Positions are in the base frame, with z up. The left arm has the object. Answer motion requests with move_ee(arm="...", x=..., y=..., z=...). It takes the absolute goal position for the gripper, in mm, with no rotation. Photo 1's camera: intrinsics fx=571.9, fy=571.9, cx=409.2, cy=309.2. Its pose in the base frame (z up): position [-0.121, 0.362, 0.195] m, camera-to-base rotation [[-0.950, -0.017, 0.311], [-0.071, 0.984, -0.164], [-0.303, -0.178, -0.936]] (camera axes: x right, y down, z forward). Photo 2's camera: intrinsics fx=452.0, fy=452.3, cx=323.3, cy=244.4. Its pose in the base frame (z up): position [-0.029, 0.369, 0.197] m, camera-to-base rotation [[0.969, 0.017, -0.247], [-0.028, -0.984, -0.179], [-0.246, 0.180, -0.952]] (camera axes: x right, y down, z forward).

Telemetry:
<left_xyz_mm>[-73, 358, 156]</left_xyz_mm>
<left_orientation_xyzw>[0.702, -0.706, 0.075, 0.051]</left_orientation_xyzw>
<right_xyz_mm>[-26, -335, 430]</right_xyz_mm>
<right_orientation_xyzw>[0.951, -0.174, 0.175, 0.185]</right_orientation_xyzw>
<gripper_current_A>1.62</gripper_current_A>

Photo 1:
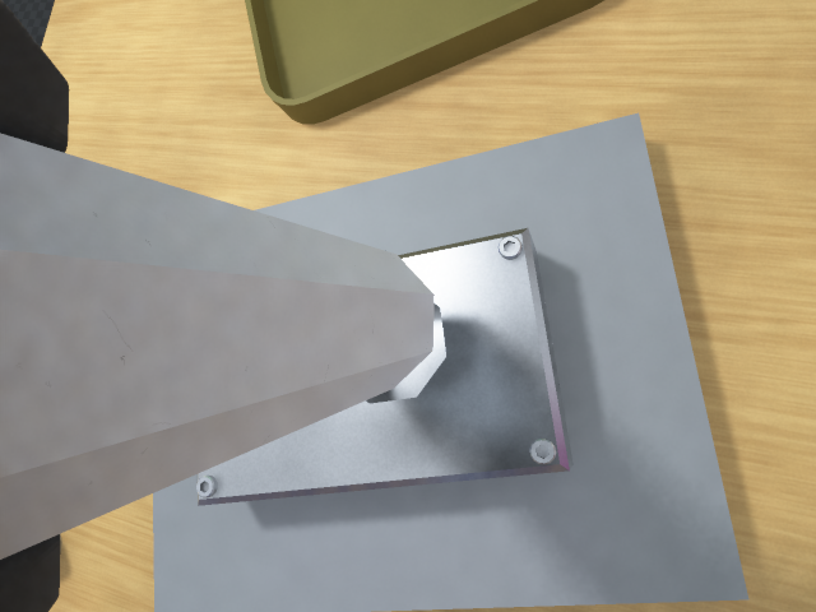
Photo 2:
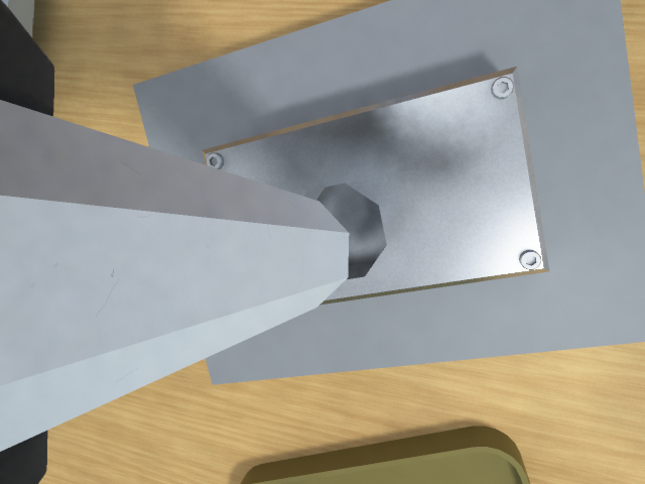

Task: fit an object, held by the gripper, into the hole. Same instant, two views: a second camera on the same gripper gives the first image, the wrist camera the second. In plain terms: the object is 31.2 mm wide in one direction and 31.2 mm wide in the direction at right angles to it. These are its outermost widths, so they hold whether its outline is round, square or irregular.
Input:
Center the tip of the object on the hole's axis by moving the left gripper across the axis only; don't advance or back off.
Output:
move_ee(arm="left", x=-67, y=360, z=156)
